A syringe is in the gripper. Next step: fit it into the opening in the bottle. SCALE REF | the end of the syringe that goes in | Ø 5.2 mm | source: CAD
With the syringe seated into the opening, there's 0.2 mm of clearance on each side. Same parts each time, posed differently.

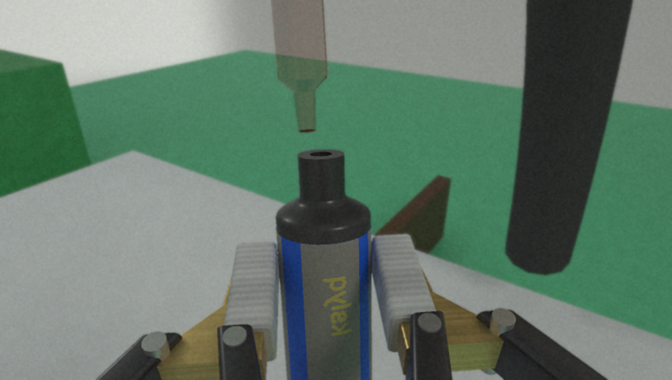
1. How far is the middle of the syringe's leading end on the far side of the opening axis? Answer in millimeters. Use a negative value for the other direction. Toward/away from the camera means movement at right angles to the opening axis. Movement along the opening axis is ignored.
0

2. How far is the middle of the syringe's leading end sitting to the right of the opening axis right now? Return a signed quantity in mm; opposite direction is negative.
-3

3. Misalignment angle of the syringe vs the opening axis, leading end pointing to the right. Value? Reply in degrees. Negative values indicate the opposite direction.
2

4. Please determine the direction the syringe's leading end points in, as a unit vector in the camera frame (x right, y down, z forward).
[0.06, 0.95, 0.32]

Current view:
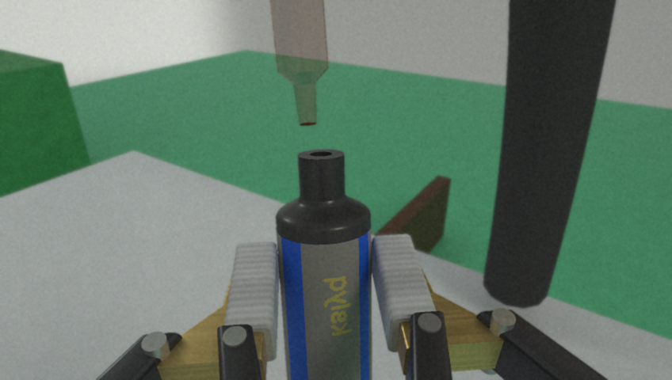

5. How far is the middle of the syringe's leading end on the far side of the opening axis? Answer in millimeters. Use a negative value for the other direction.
-2

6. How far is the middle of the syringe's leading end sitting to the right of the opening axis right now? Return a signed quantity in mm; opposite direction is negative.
-3

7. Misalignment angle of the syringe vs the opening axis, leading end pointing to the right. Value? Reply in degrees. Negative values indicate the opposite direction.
3

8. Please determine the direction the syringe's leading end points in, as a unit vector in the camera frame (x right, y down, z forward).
[0.07, 0.94, 0.35]
